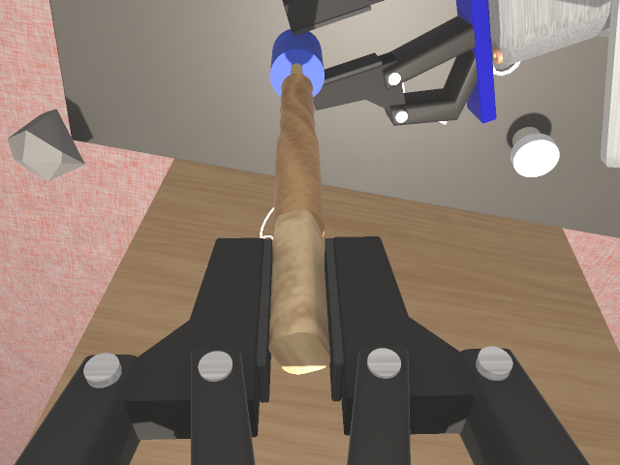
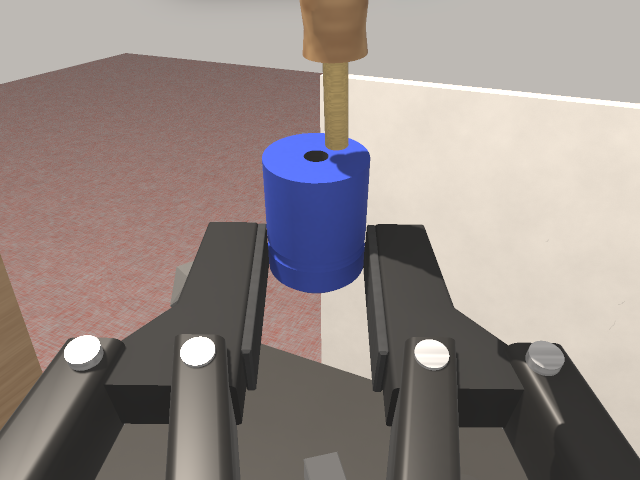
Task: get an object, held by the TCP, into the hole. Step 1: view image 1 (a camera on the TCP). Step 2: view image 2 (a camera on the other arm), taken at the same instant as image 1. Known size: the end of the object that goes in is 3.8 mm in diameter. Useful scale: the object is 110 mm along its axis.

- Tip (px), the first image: (296, 68)
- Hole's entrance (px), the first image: (297, 76)
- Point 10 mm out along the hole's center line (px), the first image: (297, 88)
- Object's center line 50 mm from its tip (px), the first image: (297, 151)
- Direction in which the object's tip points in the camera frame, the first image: [-0.02, -0.65, 0.76]
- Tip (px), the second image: (336, 145)
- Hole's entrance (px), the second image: (316, 156)
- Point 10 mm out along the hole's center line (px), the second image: (316, 97)
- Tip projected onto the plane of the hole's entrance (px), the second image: (336, 158)
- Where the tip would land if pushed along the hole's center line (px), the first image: (296, 66)
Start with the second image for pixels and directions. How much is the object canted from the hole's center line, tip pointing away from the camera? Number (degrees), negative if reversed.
-1
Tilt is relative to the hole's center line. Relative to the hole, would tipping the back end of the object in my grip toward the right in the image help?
Yes
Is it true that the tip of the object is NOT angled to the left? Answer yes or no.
yes
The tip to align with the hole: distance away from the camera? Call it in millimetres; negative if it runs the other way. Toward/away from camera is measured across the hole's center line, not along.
1
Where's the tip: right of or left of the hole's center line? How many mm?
Right, 3 mm
